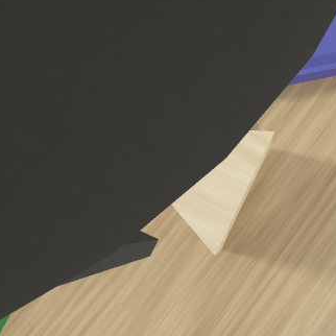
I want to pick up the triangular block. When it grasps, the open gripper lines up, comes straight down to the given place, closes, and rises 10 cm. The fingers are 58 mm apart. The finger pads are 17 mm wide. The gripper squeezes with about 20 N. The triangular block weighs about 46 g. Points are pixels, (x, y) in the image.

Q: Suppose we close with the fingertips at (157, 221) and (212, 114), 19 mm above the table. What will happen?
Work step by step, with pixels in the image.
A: Way in: clear.
The fingers overlap it by 18 mm from their tips.
Width at the pads: 38 mm
Once gripped, the pads press on it about 25° from head-on.
Weight: about 46 g
Center of mass: (201, 173), 8 mm horizontally from the middle of where it's gripped
The pads can hold that.
Answer: It's held firmly, and lifts cleanly.
